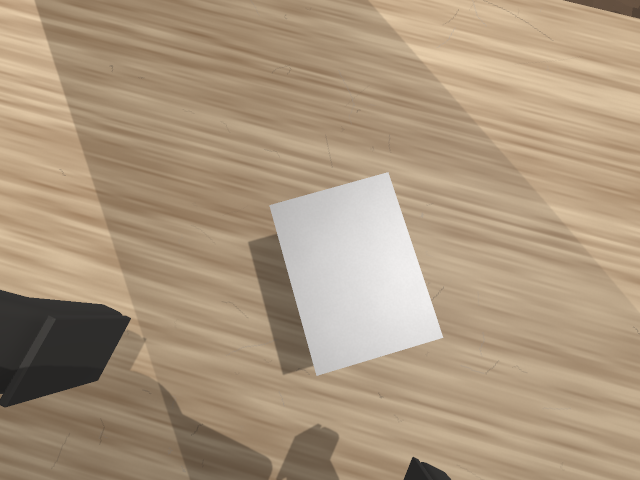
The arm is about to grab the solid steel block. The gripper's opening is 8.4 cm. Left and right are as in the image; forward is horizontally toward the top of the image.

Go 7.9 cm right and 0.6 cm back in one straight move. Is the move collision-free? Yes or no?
Yes
